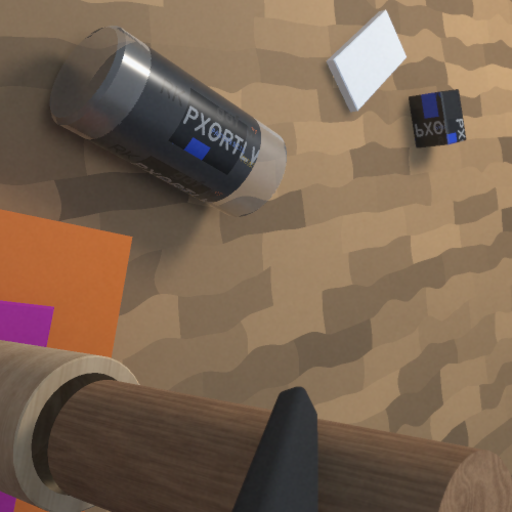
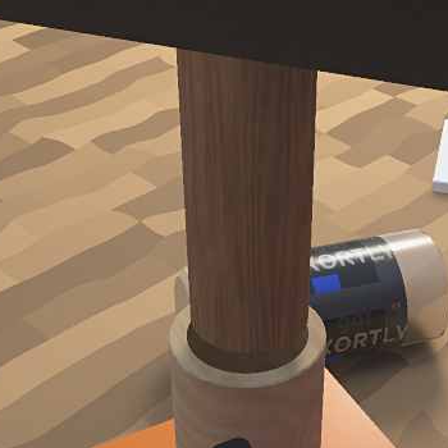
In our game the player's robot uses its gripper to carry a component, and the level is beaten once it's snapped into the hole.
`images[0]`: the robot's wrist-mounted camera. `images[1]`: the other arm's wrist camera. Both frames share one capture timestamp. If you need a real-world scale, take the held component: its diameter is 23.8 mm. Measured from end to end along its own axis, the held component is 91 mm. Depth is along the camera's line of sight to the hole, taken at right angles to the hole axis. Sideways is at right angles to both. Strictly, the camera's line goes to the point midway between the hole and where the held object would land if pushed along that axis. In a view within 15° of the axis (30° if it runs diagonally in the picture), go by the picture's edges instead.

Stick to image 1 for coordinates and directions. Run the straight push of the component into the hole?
Yes. It's lined up and straight, so guide it straight in.
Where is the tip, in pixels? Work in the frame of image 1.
[99, 438]
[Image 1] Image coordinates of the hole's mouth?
[85, 432]
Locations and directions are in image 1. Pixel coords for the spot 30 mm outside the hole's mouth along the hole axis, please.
[171, 456]
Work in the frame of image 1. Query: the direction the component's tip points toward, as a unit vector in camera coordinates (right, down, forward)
[-0.76, 0.11, 0.64]
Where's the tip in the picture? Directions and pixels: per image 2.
[249, 314]
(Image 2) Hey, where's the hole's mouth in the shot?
[247, 333]
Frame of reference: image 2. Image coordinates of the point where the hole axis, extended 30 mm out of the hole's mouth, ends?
[246, 210]
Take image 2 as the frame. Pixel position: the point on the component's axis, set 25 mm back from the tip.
[249, 210]
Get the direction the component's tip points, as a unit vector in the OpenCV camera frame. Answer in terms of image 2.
[-0.07, 0.80, 0.59]
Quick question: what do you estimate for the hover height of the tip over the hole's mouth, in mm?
5
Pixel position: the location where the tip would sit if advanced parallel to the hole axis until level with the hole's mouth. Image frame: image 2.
[250, 333]
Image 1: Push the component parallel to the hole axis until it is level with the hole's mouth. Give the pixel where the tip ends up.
[86, 434]
